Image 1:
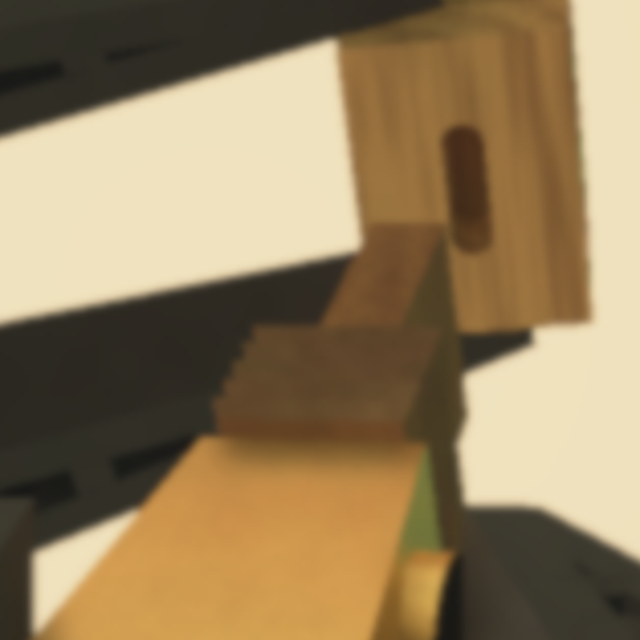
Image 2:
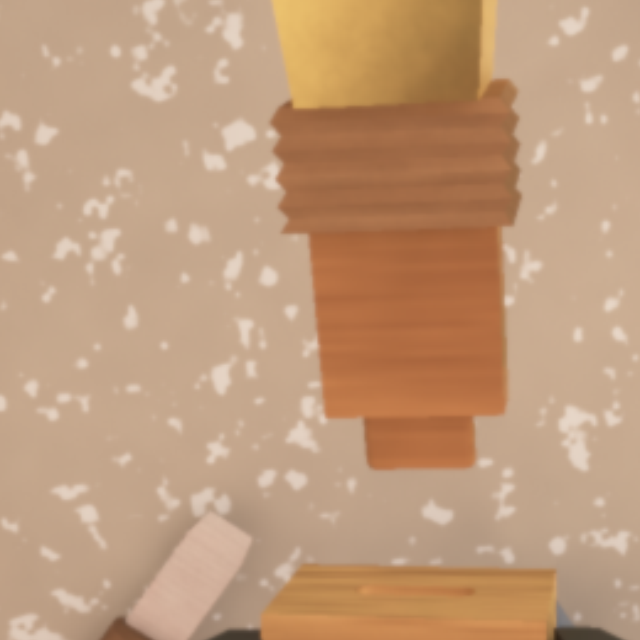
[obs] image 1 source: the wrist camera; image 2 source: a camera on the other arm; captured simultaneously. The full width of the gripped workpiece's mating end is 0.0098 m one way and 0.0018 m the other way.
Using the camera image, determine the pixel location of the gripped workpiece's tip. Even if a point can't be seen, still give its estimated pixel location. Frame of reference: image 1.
(436, 283)
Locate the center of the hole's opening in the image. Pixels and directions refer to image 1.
(467, 190)
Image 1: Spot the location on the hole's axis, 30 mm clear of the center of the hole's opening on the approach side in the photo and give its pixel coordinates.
(458, 404)
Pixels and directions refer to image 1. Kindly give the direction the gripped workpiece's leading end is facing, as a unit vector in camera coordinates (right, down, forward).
[0.28, -0.49, 0.82]
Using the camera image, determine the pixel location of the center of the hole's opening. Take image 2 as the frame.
(415, 590)
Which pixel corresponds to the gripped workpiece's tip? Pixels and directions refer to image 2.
(421, 465)
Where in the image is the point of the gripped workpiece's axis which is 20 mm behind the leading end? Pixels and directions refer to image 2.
(407, 241)
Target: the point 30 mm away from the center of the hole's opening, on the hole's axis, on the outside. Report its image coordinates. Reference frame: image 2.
(409, 259)
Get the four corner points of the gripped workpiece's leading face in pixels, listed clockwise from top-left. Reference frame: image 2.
(372, 462), (473, 461), (471, 468), (369, 469)
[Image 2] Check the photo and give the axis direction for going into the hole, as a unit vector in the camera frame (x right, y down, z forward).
[0.02, 0.97, 0.23]
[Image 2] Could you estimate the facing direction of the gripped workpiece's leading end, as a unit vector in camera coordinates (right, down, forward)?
[0.06, 0.92, 0.39]
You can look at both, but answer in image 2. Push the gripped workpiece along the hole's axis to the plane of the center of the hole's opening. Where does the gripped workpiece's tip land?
(423, 597)
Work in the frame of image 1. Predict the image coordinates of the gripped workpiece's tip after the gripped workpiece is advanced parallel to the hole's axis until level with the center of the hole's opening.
(441, 204)
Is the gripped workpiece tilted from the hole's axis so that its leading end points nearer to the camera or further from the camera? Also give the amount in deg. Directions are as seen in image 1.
0.3° nearer
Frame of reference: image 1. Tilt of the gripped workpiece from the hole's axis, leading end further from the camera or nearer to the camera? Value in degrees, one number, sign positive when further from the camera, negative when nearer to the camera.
-0.3
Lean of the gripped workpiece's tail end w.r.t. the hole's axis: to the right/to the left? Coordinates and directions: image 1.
Left
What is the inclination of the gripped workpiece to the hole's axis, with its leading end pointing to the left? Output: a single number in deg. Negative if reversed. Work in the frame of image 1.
-10.1
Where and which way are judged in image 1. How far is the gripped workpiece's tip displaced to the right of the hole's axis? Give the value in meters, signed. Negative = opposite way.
-0.0019
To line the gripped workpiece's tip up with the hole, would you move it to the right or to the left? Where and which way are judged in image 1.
Right
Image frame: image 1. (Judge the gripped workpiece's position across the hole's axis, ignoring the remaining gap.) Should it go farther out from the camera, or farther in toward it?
Farther in toward the camera, 1.3 mm.
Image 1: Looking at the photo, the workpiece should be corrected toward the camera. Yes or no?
Yes
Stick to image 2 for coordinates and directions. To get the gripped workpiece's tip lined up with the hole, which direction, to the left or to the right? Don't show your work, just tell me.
Left
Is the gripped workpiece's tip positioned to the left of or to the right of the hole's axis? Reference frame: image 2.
Right
